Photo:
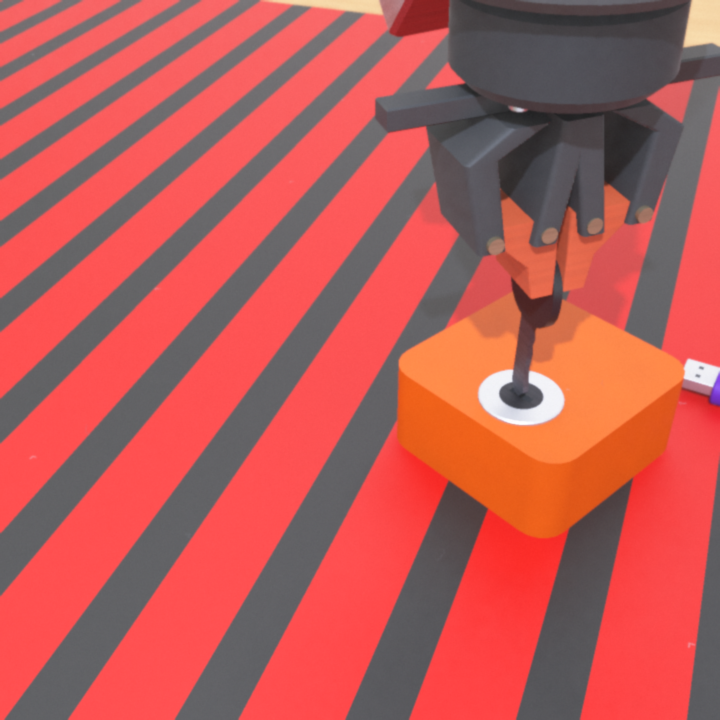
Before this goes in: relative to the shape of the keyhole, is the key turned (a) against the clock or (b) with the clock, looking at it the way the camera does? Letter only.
b

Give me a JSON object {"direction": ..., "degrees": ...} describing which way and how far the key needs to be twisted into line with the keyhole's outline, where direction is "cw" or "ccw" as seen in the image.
{"direction": "ccw", "degrees": 23}

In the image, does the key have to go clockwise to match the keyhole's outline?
No.

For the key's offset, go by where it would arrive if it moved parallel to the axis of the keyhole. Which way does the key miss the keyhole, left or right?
left
